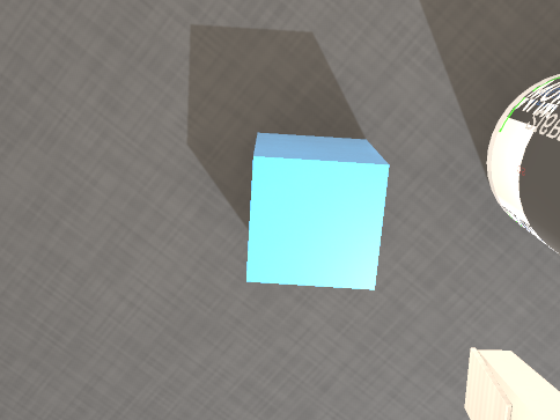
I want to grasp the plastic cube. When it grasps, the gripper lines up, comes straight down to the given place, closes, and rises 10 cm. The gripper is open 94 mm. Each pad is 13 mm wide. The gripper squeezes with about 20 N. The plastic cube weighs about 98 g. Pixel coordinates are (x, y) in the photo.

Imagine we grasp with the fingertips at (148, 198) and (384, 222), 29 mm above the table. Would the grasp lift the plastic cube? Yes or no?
Yes
